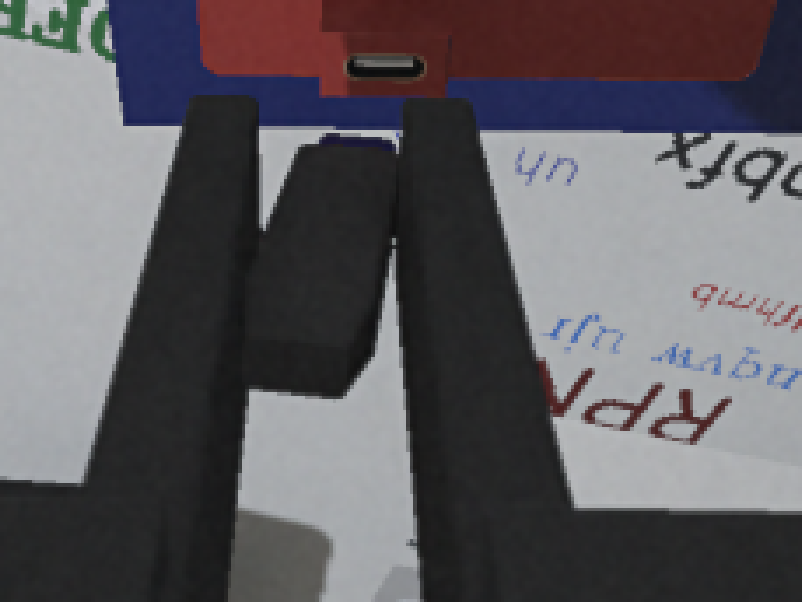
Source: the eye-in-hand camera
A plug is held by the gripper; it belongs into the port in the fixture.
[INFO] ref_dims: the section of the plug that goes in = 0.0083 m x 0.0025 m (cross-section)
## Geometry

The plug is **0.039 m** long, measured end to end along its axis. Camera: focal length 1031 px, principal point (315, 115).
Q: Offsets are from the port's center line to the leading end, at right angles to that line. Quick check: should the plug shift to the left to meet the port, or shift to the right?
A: It should shift to the right.
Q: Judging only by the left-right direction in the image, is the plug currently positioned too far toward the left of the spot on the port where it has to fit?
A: Yes
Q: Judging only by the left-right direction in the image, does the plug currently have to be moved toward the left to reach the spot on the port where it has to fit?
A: No
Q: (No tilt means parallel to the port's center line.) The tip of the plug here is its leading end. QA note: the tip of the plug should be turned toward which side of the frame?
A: Left
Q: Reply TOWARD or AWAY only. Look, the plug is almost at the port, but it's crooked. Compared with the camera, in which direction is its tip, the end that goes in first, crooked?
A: AWAY
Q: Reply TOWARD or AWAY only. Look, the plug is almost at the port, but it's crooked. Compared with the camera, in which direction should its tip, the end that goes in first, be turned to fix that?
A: TOWARD
